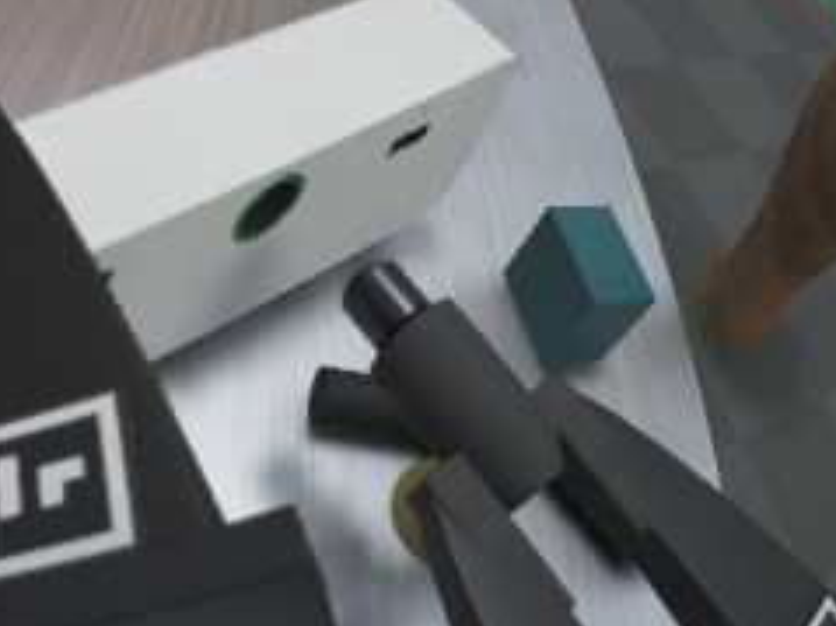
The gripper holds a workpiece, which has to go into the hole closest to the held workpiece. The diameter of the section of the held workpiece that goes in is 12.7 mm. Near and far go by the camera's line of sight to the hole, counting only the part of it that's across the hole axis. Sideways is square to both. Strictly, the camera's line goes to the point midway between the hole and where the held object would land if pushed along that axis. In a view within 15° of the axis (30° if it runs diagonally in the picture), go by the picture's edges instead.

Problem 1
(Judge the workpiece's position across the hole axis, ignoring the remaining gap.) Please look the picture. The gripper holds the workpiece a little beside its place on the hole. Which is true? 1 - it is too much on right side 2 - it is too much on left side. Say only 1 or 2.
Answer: 1
